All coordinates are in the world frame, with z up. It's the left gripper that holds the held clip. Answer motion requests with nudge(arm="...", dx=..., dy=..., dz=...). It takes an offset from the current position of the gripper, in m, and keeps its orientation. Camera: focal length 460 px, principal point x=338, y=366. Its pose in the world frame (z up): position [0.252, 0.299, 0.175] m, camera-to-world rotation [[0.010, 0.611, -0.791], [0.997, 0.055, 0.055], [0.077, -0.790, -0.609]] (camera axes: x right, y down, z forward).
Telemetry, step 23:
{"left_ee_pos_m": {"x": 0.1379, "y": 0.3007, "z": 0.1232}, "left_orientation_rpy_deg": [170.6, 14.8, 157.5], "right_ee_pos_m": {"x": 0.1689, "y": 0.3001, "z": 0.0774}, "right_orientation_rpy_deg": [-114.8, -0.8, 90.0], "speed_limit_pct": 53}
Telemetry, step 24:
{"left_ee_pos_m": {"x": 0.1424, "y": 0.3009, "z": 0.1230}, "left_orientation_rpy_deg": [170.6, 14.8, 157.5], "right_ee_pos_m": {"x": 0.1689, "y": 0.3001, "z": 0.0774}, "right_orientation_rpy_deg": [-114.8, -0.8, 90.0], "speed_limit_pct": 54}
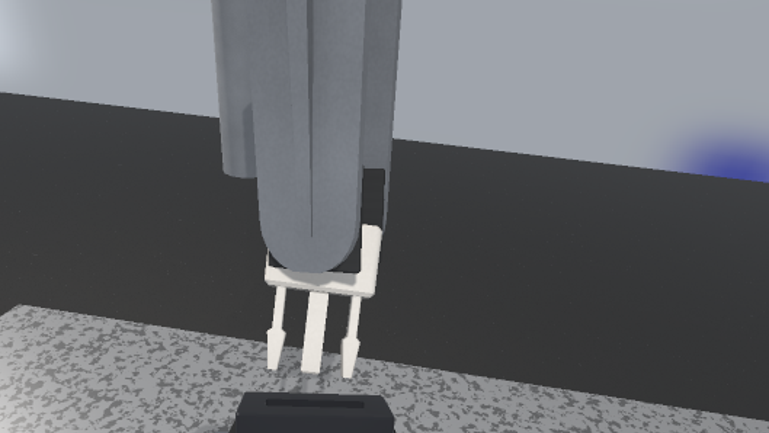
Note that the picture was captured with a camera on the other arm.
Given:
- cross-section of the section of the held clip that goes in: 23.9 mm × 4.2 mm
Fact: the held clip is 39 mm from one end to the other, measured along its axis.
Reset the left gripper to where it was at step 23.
nudge(arm="left", dx=-0.0045, dy=-0.0002, dz=0.0002)
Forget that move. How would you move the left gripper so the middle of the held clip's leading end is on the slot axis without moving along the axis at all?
nudge(arm="left", dx=0.0051, dy=0.0018, dz=0.0023)
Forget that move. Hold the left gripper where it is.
nudge(arm="left", dx=0.0000, dy=0.0000, dz=0.0000)
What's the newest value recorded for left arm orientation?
[170.6, 14.8, 157.5]
